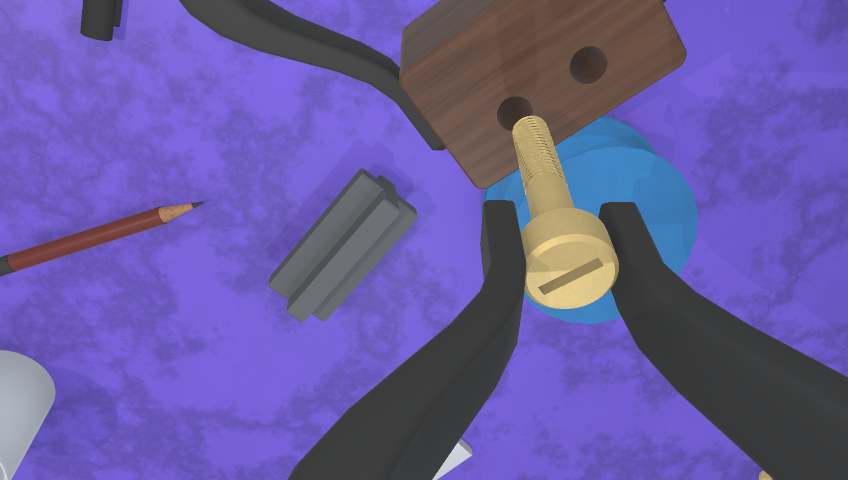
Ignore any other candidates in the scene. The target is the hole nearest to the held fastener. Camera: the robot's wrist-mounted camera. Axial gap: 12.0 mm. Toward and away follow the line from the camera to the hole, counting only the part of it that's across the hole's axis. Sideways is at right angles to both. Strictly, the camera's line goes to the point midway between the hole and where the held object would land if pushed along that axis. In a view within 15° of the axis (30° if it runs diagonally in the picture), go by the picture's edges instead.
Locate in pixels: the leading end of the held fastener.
(530, 131)

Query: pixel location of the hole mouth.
(515, 114)

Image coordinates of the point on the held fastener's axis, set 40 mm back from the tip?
(560, 240)

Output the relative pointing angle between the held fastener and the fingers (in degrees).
0°

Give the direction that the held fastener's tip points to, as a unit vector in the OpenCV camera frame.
[0.01, -0.59, 0.80]

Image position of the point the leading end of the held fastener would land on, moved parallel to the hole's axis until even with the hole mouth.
(521, 113)

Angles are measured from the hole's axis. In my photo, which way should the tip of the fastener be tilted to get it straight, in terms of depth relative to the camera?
Away from the camera

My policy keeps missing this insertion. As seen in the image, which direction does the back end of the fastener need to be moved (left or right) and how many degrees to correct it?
Right, 4 degrees

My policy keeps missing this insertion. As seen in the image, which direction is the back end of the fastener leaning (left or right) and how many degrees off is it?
Left, 4 degrees

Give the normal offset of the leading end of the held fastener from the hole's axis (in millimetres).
1.6 mm
